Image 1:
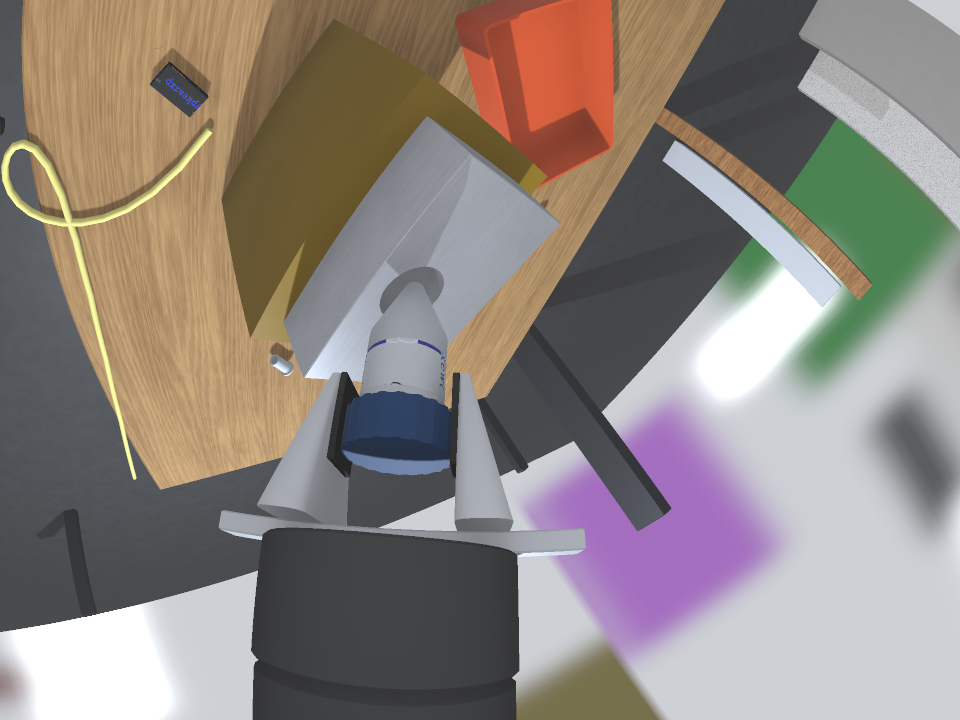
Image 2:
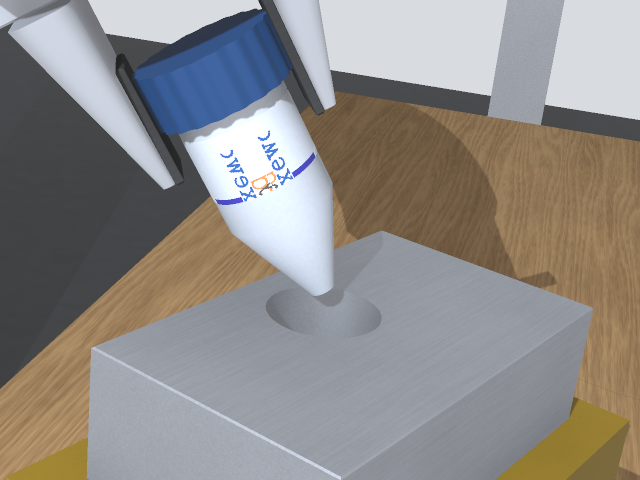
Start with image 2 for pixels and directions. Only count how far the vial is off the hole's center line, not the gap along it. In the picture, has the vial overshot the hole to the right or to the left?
It has overshot to the left.

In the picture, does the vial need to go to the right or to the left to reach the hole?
It needs to go to the right.

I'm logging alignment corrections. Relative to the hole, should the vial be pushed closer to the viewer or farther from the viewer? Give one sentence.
It should be pushed closer to the viewer.

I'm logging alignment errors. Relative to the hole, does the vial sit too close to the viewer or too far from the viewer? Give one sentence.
It sits too far from the viewer.

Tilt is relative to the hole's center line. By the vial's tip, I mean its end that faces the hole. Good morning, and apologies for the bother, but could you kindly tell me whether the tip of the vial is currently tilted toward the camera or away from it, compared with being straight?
Away

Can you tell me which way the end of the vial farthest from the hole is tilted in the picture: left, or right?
Left

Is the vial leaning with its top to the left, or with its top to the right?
Top to the left
